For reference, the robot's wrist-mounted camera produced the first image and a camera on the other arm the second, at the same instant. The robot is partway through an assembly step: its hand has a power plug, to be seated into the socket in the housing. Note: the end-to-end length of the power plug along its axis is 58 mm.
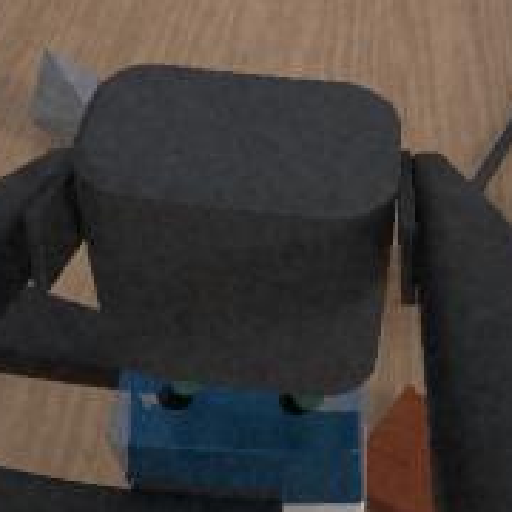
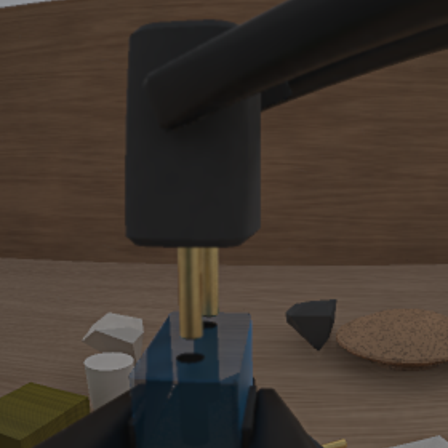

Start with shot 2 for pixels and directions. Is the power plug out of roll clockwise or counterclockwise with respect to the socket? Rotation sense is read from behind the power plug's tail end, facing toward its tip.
Clockwise

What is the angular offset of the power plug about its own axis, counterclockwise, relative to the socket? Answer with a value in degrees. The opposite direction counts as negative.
-2.3

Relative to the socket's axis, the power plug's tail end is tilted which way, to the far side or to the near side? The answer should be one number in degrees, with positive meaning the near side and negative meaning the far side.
-5.1

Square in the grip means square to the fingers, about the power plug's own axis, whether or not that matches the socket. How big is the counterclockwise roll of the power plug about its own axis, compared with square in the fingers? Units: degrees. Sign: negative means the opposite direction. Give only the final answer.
-2.3

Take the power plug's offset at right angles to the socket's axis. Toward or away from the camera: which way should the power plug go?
Toward the camera

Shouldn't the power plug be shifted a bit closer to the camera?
Yes

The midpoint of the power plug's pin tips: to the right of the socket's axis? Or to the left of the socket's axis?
Right
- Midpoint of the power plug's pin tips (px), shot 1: [247, 393]
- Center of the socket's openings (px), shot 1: [235, 399]
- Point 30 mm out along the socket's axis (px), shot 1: [209, 284]
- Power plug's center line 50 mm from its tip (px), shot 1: [239, 174]
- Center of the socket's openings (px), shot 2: [198, 340]
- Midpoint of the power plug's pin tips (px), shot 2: [200, 325]
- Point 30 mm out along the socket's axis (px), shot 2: [193, 193]
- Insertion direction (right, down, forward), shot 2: [0.00, 1.00, 0.10]
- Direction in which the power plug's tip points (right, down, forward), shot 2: [0.00, 1.00, 0.00]
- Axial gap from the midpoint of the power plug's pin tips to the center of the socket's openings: 2 mm
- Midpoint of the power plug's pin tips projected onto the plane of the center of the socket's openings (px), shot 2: [201, 336]
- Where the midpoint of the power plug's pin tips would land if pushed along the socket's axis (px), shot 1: [248, 401]

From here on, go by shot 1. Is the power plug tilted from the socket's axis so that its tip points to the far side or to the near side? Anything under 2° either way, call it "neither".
neither

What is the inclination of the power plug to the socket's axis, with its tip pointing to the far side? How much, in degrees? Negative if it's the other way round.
+1.4
